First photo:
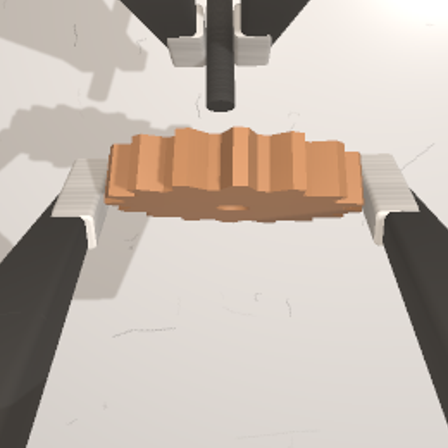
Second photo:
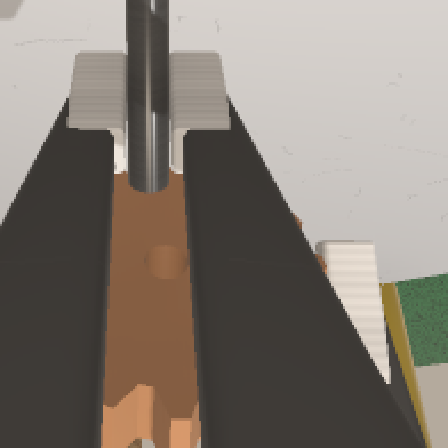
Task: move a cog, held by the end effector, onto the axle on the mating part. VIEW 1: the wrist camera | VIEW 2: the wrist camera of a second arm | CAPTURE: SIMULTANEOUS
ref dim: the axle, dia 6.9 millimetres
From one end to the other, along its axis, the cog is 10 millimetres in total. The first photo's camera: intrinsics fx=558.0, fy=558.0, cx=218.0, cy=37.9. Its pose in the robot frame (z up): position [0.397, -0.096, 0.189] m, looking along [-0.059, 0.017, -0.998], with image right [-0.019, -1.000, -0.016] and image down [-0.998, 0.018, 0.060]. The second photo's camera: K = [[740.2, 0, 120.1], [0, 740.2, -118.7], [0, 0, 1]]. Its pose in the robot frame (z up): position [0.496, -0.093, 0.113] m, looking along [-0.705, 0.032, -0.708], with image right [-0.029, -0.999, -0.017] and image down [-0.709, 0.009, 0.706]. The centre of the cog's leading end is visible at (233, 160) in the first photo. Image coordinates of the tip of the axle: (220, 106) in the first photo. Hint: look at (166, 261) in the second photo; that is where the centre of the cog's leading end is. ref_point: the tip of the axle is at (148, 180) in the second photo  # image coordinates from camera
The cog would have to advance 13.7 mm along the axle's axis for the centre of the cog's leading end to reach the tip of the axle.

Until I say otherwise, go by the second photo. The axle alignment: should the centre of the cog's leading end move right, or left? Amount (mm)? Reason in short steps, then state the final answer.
Leading end at (166, 261), axle at (148, 180)
Gap along the axis ≈ 13.7 mm
Pushed straight on, it lands at (165, 188)
Its miss has a component of 16.9 px right
Scale that way ≈ 6.03 px/mm
Offset = 16.9 / 6.03 = 2.8 mm
Answer: left, 2.8 mm

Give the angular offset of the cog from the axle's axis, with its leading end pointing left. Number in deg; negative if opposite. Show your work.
Leading end at (166, 261)
10 mm back along its center line: (163, 308)
If it were straight, that would be at (166, 313)
The difference has a component of 2.3 px left
At about 5.85 px/mm, that's 2.3 / 5.85 = 0.4 mm
Its tail end leans asin(0.4 / 10) = 2° that way, so its leading end points right
Answer: -2

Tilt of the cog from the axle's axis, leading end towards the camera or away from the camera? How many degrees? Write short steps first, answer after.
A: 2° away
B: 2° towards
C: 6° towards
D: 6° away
Leading end at (166, 261)
10 mm back along its center line: (163, 308)
If it were straight, that would be at (166, 313)
The difference has a component of 4.6 px away from the camera
At about 4.43 px/mm, that's 4.6 / 4.43 = 1.0 mm
Its tail end leans asin(1.0 / 10) = 6° that way, so its leading end points towards the camera
Answer: C
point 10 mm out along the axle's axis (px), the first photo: (221, 147)
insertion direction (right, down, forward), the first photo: [-0.01, -0.86, 0.51]
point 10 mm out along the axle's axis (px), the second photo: (149, 233)
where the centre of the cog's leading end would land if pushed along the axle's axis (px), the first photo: (232, 102)

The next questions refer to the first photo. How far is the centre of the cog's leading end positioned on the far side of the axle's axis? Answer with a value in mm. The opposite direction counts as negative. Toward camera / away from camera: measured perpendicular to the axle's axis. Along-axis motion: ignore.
-2.2
